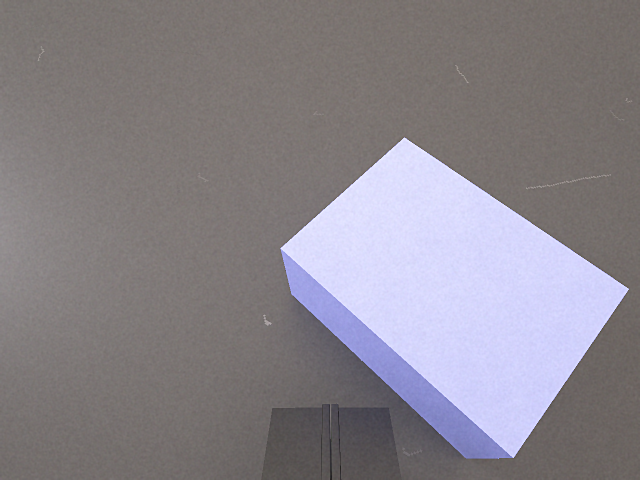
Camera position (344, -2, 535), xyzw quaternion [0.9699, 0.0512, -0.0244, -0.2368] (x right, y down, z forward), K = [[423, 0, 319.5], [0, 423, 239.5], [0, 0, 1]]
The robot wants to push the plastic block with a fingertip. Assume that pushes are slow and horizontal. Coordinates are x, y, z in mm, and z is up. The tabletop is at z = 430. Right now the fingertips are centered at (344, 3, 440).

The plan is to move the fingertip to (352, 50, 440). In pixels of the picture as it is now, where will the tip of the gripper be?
(380, 236)

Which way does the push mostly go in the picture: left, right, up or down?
up

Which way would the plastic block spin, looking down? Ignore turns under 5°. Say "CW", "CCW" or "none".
CW

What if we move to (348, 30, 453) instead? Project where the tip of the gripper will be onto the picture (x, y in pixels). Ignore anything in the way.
(362, 289)

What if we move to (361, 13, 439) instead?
(414, 389)

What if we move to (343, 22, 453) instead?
(339, 324)

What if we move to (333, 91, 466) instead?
(323, 35)
